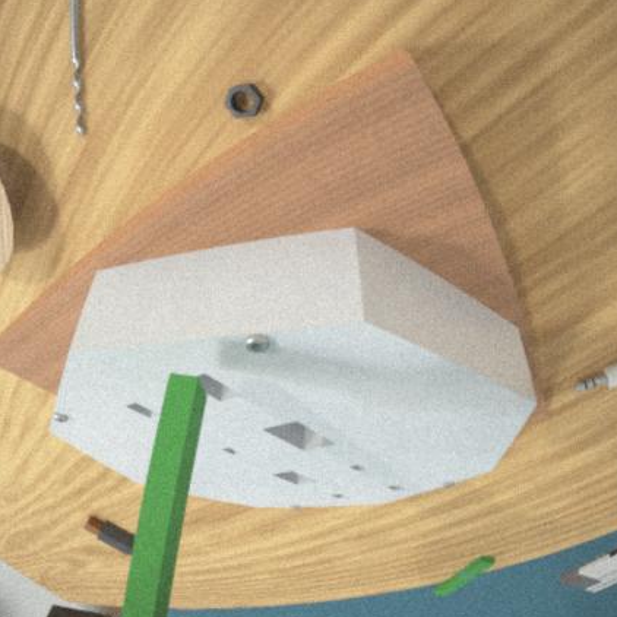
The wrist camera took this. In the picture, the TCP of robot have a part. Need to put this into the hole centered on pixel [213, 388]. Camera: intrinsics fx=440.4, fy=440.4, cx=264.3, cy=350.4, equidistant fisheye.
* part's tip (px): [189, 384]
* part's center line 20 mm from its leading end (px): [167, 494]
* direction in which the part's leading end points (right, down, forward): [0.15, -0.91, 0.39]
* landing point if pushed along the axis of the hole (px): [195, 351]

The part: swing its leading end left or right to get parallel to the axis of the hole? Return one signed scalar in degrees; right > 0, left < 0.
-4

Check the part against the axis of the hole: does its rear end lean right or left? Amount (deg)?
4° left

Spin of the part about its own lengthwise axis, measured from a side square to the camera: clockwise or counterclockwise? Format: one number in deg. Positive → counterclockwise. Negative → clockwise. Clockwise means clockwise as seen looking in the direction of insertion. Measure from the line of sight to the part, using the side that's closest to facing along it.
15

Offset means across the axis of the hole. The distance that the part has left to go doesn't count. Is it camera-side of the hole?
Yes.

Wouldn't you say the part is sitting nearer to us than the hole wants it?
Yes

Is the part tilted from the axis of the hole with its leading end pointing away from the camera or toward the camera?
toward

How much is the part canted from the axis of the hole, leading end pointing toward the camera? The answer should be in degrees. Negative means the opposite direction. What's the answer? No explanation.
9

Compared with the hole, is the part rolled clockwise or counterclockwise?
clockwise
